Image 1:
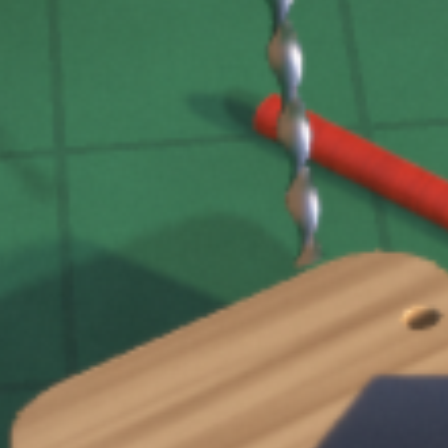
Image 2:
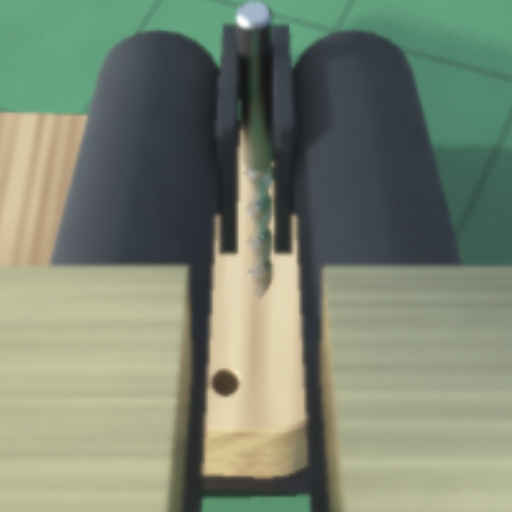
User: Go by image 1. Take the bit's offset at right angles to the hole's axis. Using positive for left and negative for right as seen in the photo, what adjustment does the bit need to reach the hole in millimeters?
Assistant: -11 mm

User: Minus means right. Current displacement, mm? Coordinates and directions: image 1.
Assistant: 11 mm

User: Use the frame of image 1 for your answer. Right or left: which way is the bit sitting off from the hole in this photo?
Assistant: left
